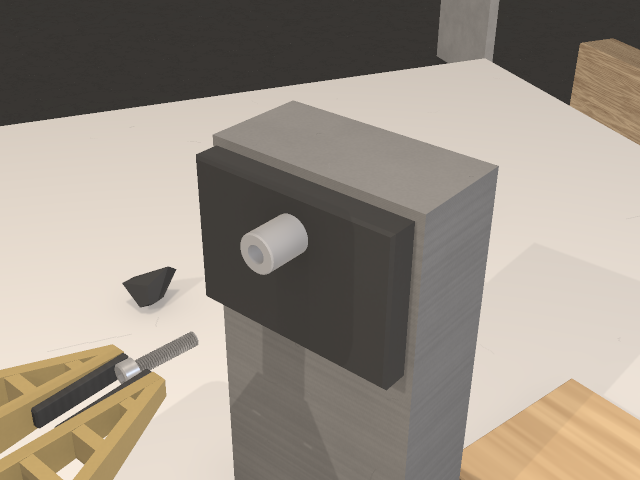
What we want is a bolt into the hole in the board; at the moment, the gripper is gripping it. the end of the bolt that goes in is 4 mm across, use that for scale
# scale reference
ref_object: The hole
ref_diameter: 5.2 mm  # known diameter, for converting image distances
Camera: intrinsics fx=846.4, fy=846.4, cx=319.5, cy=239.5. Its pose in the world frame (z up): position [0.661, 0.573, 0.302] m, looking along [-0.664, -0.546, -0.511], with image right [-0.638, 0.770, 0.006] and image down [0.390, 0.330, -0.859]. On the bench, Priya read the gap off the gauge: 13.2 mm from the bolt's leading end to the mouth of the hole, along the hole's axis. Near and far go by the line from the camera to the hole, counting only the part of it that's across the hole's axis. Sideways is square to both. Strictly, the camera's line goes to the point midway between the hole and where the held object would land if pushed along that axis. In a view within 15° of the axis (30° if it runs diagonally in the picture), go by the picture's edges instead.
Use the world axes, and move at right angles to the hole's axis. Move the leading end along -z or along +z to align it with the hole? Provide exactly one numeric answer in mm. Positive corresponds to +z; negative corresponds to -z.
21.9
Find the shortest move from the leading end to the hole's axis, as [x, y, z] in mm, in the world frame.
[0.0, 9.4, 21.9]
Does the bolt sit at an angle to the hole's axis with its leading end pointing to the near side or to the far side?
near side
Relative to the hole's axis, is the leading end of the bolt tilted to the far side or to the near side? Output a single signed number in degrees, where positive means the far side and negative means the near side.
-8
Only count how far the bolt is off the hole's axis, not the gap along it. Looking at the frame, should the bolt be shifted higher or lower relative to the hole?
Higher
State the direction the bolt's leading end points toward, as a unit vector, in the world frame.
[-0.99, 0.15, 0.04]
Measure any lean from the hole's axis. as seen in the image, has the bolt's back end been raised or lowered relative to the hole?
it's been raised.
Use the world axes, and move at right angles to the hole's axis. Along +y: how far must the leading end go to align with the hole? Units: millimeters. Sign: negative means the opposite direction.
9.4
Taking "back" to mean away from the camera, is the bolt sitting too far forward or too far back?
too far back
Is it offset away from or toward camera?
Away
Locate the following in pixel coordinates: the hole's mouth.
[255, 254]
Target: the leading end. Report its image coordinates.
[194, 338]
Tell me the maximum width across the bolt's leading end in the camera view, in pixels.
16 px
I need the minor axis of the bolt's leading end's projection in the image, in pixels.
6 px
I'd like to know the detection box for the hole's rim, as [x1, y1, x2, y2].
[247, 244, 263, 264]
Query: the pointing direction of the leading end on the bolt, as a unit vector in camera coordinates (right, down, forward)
[0.75, -0.37, 0.55]
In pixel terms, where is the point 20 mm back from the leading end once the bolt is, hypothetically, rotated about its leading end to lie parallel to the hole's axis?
[131, 378]
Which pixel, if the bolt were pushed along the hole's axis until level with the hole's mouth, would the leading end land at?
[232, 314]
